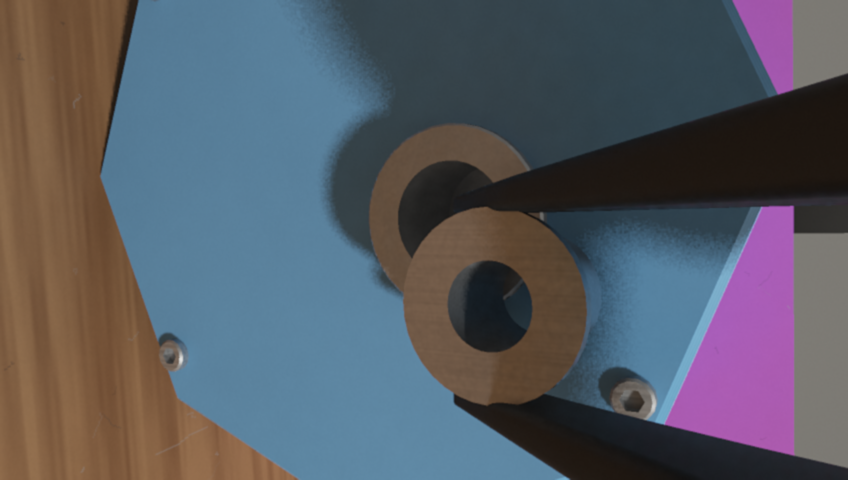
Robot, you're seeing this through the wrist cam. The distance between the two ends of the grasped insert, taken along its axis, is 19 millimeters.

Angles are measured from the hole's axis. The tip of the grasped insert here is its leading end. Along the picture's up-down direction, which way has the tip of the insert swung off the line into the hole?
Downward
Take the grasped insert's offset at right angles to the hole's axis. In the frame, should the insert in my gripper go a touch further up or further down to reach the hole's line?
up
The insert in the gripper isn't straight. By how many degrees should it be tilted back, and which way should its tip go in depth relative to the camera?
1.7°, tip away from the camera
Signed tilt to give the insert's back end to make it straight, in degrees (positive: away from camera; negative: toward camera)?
-1.7°
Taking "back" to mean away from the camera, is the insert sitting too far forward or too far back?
too far forward
